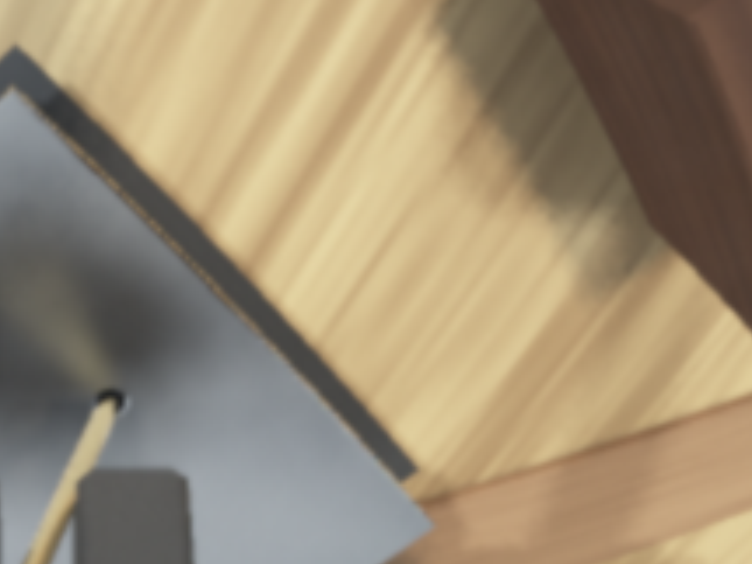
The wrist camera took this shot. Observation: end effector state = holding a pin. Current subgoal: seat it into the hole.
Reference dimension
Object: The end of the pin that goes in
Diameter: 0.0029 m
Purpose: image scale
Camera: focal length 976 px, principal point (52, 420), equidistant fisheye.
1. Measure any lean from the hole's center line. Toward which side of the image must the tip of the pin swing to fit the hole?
Left
